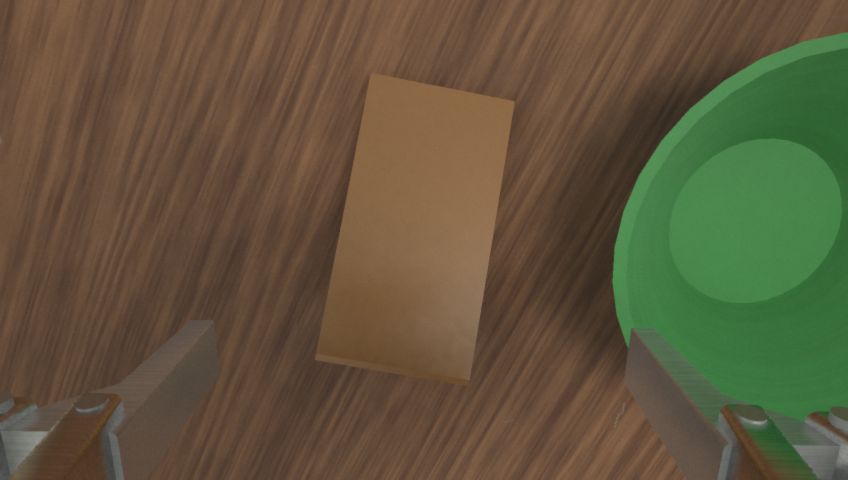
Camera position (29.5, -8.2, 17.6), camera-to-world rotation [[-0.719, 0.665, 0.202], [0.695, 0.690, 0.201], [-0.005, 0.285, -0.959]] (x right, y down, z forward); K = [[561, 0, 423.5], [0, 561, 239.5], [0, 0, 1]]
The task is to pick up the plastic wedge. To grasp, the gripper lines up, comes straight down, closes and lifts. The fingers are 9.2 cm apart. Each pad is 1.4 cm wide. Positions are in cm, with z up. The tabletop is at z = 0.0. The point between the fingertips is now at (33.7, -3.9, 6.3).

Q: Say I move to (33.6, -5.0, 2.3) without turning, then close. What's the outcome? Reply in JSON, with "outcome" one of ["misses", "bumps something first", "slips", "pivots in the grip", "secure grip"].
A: {"outcome": "secure grip"}

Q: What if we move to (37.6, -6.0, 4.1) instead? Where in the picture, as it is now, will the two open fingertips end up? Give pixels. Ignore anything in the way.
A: (91, 350) and (434, 356)
